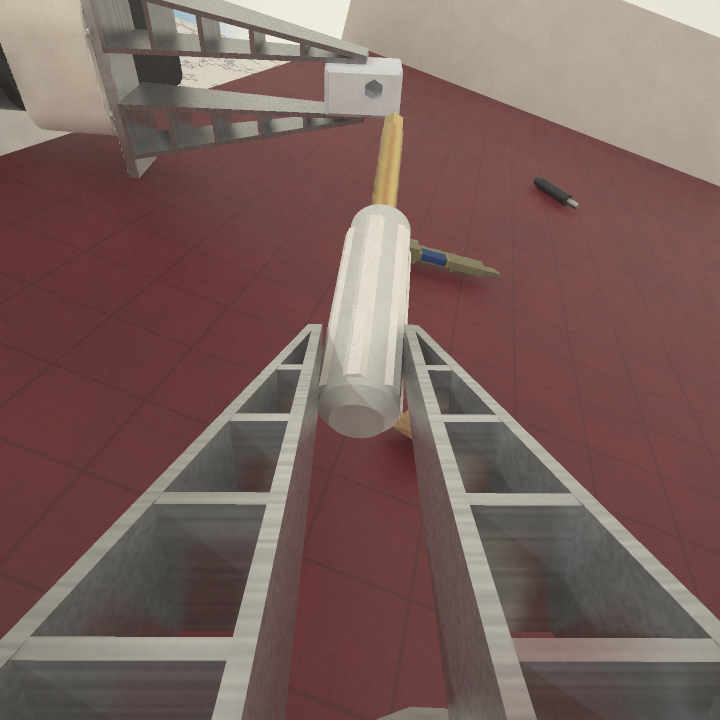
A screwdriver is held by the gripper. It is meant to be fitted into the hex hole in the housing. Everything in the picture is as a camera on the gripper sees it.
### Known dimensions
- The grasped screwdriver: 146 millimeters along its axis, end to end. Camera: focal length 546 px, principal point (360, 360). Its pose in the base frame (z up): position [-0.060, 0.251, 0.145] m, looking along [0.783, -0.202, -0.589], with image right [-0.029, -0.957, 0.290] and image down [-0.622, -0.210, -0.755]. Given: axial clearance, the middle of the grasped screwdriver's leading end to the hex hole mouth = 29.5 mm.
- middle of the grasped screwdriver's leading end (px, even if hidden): (393, 121)
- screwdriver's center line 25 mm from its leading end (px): (390, 152)
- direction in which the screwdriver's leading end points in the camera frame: [0.10, -0.73, 0.67]
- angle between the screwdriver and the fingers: 22°
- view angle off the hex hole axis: 19°
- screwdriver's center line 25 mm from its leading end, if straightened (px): (396, 149)
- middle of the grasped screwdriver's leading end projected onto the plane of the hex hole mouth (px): (391, 94)
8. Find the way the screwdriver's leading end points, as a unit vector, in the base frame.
[0.98, -0.07, 0.19]
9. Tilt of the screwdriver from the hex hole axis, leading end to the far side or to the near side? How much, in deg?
2° to the near side
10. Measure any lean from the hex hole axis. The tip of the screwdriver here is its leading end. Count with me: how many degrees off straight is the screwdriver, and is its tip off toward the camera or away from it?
2 degrees, toward the camera.
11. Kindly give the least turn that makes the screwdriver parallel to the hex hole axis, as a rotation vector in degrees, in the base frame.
[-1, 4, 4]
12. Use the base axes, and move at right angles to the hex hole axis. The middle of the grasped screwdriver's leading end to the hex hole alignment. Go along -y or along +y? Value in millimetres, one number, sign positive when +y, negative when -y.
8
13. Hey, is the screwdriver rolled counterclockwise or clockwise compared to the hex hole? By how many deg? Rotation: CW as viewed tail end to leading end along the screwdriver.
2° counterclockwise
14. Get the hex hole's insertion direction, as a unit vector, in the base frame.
[0.99, 0.00, 0.12]
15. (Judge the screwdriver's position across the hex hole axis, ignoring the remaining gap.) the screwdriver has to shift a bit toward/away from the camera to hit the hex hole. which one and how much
toward, 3 mm
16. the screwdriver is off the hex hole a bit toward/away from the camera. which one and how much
away, 3 mm
